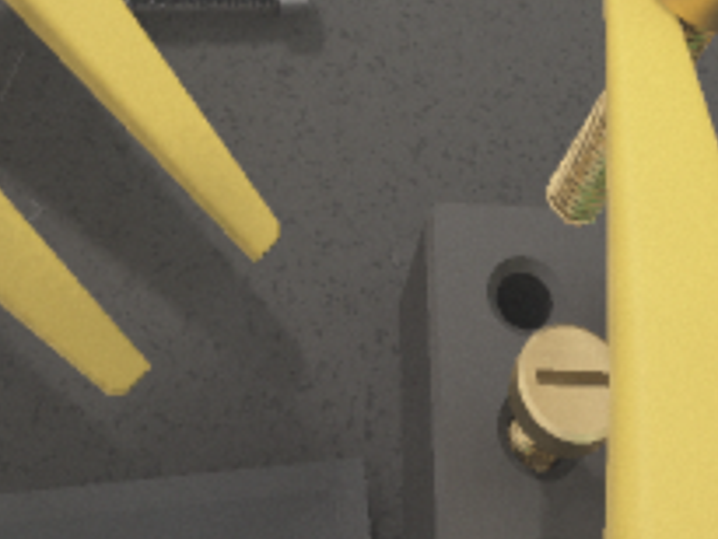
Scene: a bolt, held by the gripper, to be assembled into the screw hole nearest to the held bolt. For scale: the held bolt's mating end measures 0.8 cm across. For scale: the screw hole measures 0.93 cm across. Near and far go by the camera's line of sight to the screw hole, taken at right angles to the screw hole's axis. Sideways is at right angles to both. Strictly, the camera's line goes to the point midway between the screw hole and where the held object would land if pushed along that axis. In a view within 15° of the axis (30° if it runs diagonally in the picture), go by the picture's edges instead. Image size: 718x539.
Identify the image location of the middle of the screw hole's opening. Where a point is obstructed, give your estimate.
(526, 295)
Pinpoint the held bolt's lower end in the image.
(571, 201)
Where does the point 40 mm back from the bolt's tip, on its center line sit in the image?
(689, 10)
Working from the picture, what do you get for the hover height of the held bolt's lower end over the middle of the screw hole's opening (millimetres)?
30.4 mm
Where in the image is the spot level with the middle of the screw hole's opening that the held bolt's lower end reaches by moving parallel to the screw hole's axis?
(525, 294)
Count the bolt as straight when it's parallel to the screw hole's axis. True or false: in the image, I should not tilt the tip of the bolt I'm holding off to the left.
True
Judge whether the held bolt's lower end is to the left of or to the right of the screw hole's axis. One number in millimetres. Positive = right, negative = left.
-0.2
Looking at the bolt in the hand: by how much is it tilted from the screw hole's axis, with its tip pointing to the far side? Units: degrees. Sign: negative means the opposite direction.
-9
